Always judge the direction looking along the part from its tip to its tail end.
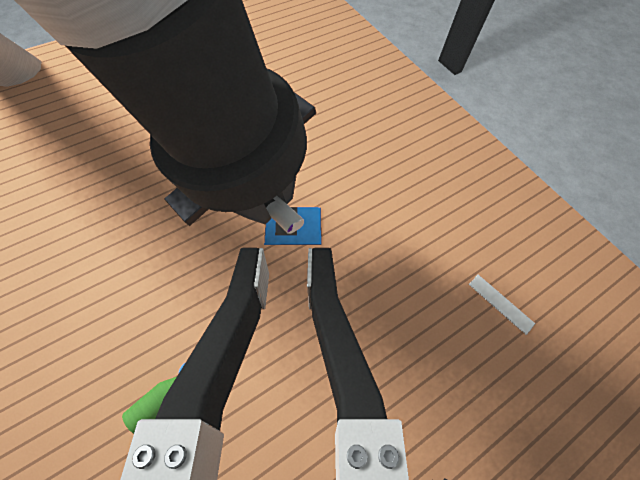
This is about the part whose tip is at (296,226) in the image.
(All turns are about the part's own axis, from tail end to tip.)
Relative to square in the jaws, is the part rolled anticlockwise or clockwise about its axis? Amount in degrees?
Clockwise, 27°

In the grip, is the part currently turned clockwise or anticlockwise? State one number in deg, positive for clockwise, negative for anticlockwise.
27

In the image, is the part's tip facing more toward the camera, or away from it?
Toward
